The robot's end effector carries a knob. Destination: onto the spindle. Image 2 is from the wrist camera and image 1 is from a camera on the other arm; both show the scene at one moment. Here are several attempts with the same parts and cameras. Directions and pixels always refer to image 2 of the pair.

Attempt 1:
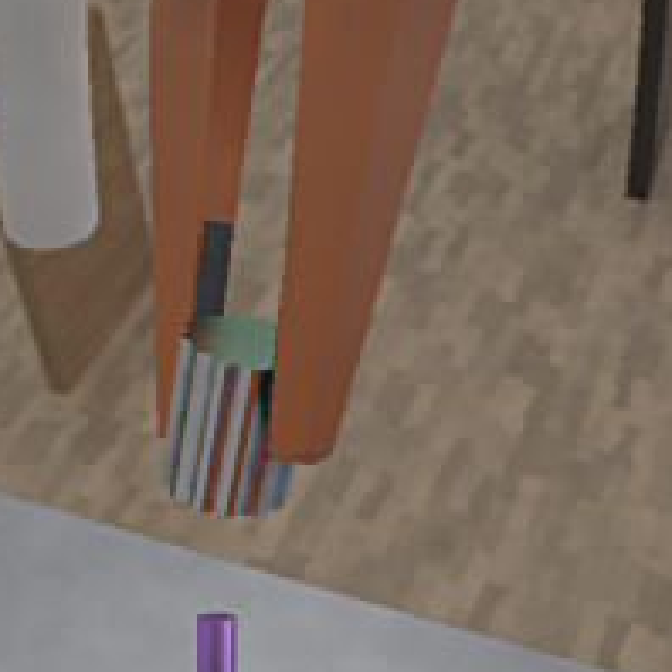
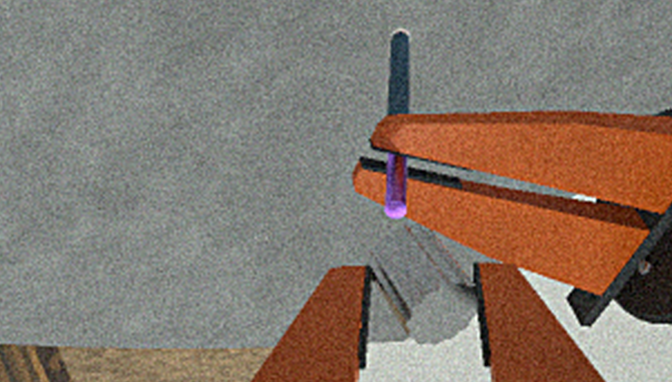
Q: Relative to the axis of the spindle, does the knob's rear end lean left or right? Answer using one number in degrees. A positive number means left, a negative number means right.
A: -25

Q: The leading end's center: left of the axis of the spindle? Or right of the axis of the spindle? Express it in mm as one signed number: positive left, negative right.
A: -1.9

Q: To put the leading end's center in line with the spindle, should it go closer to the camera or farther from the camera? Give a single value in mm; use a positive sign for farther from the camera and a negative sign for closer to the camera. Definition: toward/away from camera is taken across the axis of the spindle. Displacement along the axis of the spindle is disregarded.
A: 0.4

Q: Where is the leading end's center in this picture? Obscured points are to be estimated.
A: [402, 256]

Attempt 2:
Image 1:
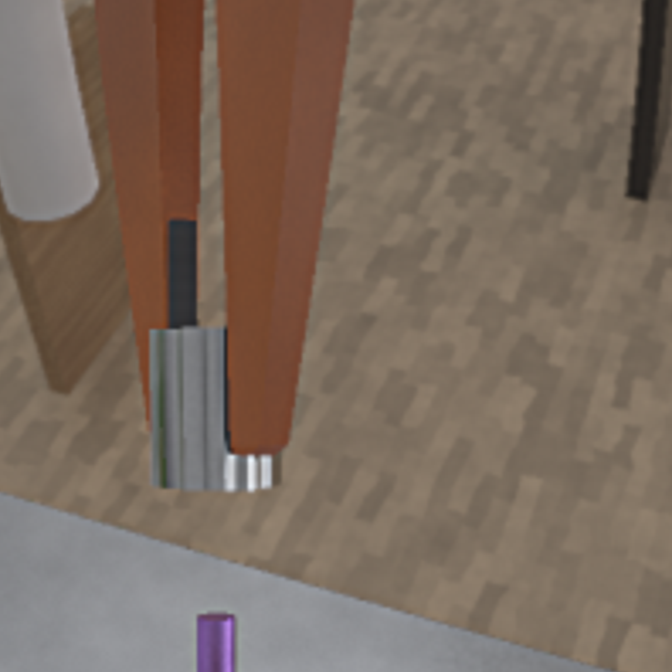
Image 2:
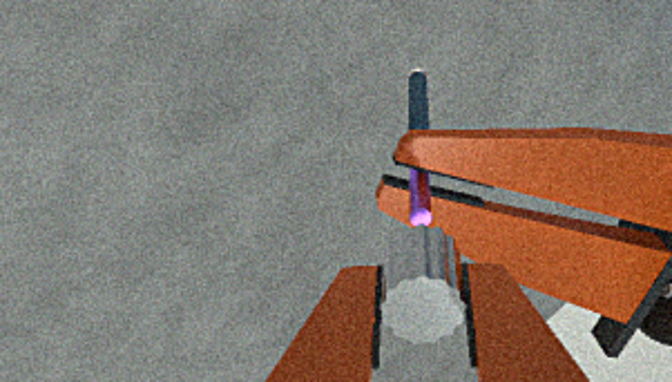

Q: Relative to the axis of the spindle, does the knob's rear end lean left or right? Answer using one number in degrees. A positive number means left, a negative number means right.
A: 0

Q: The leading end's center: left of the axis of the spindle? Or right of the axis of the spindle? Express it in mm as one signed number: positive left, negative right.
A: -0.1

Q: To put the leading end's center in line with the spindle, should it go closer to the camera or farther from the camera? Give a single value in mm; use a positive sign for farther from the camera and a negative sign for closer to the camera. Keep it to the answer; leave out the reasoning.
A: -0.1

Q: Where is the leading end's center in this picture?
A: [421, 256]

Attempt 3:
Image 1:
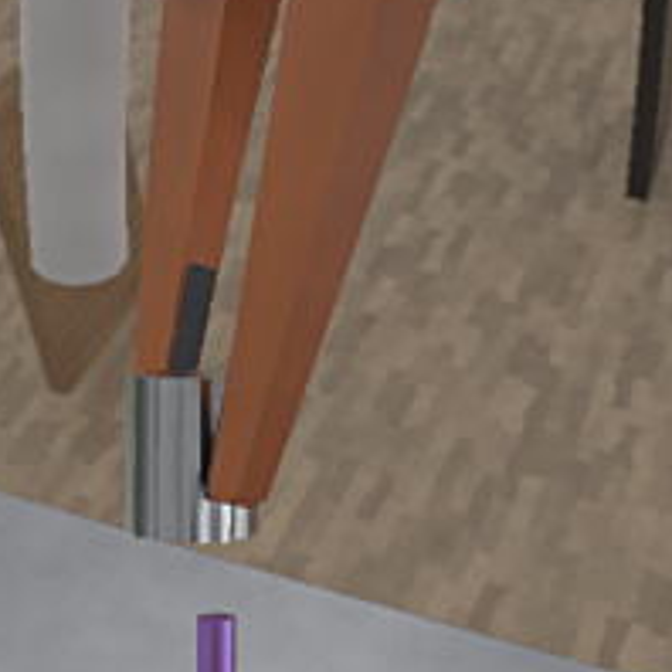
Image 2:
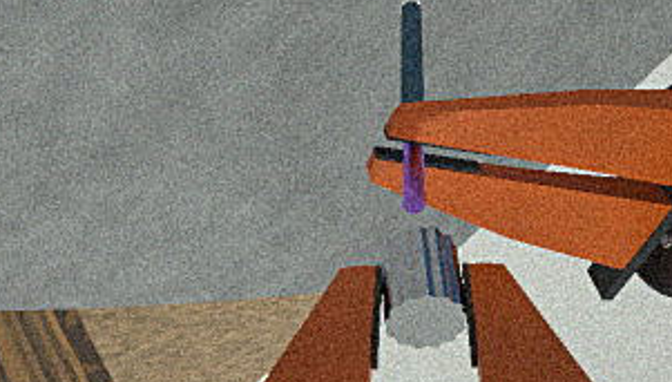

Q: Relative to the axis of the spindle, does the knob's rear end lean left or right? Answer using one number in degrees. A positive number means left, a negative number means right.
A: -4

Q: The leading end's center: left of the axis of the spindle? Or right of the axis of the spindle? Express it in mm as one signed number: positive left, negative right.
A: -0.9

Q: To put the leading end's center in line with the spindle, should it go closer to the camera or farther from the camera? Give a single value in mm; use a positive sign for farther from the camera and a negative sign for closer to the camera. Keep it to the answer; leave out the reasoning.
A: -4.2

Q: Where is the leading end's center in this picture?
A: [418, 253]

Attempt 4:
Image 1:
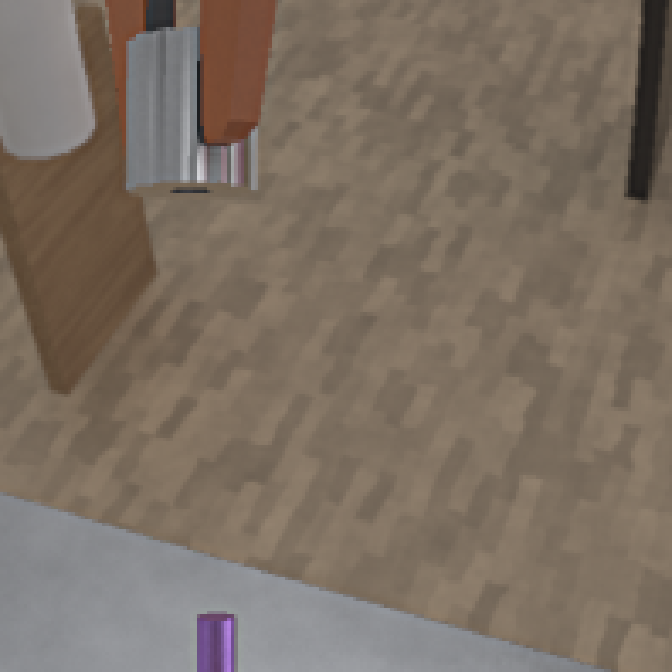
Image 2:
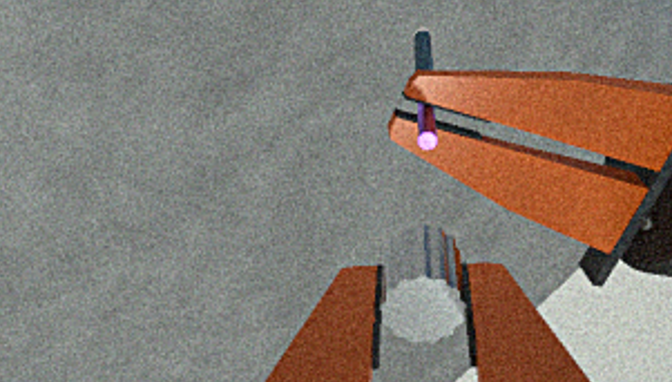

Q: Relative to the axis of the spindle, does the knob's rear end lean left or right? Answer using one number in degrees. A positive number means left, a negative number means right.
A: 0

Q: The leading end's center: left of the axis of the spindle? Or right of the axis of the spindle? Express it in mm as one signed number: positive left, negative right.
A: 2.5

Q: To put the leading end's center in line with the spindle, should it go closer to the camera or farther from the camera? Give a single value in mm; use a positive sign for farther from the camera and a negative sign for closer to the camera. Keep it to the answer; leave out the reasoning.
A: -2.8

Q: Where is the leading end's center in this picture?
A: [421, 256]

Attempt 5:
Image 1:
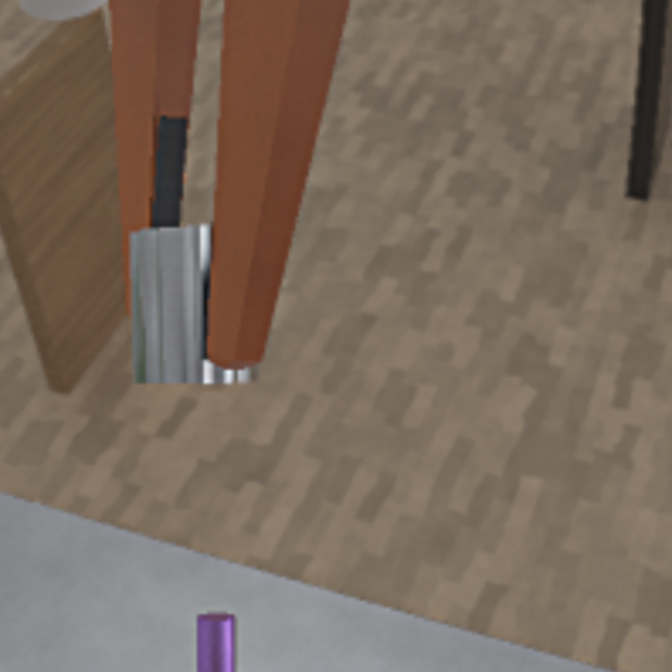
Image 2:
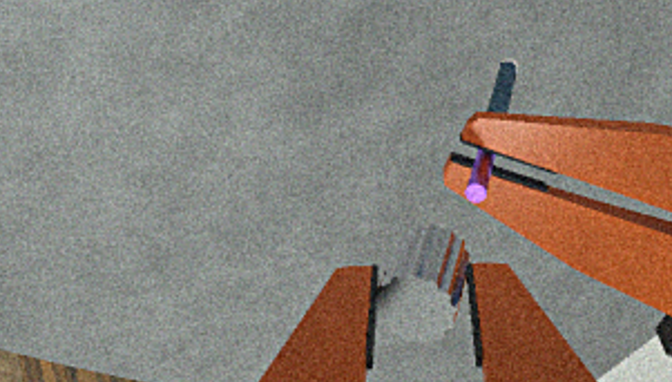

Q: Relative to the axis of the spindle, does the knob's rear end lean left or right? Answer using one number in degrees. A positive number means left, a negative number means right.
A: 0

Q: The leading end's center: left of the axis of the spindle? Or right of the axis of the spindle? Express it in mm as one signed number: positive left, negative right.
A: 5.8

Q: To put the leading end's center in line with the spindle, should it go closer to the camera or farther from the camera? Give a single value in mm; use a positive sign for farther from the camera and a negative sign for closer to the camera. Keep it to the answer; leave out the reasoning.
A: -1.9

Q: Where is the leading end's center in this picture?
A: [432, 256]

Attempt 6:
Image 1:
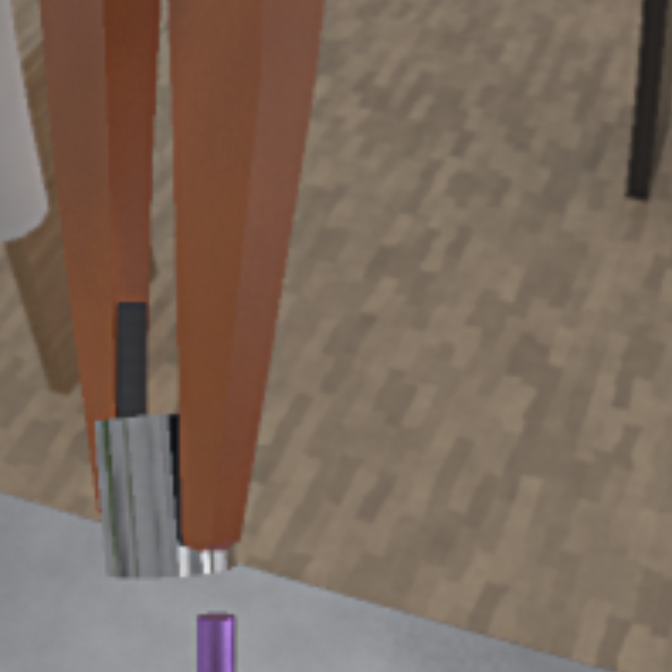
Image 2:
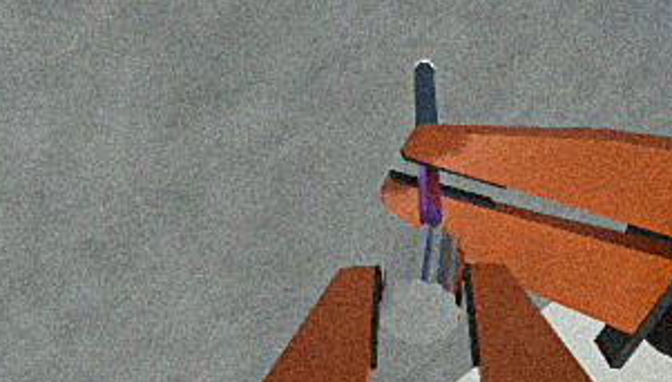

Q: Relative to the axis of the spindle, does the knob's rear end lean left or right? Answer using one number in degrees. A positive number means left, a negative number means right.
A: 6

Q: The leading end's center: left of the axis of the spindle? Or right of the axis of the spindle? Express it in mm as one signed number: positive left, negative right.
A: 1.2

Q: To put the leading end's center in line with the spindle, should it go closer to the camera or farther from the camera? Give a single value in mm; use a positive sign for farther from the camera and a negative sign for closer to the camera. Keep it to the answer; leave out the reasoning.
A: -6.3

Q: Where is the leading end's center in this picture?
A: [427, 256]
